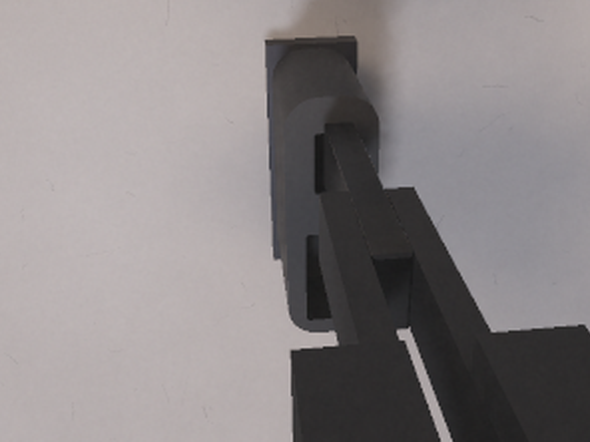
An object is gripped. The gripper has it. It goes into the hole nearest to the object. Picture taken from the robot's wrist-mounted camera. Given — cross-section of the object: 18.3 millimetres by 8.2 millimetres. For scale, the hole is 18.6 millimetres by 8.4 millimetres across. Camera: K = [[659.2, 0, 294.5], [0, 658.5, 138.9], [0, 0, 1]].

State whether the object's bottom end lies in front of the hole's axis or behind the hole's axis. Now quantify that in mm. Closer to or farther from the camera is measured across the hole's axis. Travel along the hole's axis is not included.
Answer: In front, 3.7 mm
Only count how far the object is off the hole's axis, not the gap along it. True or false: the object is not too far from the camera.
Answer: True
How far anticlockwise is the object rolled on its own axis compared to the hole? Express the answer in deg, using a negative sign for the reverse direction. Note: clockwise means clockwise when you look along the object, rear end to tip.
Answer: 0
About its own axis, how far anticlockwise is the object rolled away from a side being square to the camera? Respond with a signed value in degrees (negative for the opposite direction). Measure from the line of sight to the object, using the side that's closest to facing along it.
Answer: -19
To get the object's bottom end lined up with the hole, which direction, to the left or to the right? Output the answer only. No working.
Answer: Left
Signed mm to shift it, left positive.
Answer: 3.0 mm
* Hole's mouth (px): [330, 164]
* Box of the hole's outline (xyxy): [315, 132, 345, 194]
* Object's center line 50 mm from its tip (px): [378, 259]
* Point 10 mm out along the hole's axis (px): [336, 181]
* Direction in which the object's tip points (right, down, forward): [-0.11, -0.42, 0.90]
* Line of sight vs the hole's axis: 29°
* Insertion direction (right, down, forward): [-0.10, -0.42, 0.90]
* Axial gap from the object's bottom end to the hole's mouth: 2.0 mm
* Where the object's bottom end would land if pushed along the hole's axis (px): [336, 149]
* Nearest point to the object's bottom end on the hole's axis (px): [331, 167]
